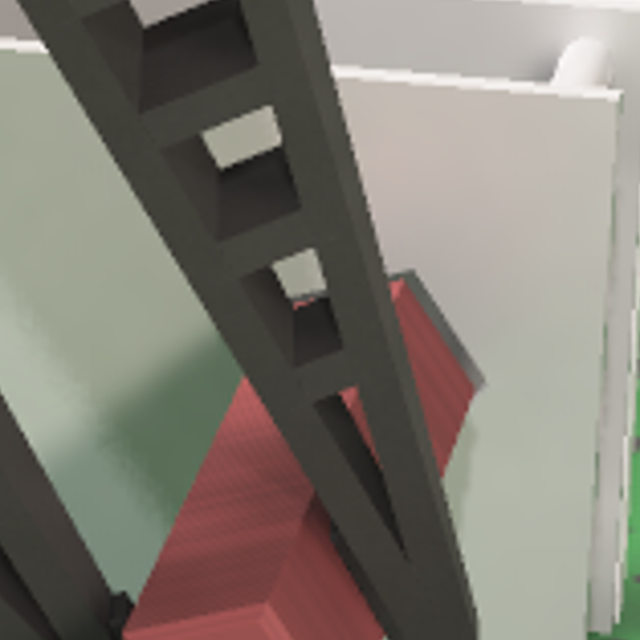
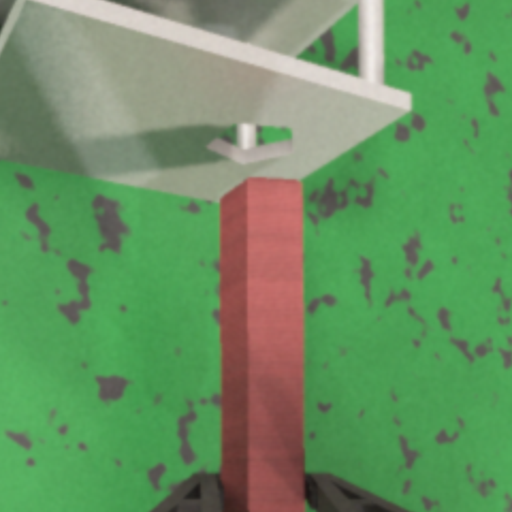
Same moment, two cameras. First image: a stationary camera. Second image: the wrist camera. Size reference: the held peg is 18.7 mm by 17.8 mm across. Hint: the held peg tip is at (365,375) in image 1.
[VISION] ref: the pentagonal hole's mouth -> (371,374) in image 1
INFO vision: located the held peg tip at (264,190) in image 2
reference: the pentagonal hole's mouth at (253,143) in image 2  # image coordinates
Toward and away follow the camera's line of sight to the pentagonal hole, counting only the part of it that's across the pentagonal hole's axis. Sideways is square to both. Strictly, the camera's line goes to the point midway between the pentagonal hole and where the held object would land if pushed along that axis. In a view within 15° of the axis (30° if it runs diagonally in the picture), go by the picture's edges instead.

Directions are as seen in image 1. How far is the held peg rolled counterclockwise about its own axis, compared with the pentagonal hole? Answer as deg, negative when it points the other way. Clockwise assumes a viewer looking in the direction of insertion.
0
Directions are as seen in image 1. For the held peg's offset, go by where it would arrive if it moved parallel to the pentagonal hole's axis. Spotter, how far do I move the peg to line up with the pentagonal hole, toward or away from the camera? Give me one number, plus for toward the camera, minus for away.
-3.5 mm
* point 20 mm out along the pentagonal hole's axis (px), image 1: (341,442)
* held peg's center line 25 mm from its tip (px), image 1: (328,463)
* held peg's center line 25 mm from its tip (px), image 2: (265,306)
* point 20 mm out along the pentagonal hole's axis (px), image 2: (253,234)
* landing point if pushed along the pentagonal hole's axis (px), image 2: (264,137)
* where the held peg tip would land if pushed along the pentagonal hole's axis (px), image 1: (381,337)
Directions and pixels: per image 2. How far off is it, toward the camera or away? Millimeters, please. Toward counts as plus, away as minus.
+2.6 mm
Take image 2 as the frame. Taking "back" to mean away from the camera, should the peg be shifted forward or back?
back
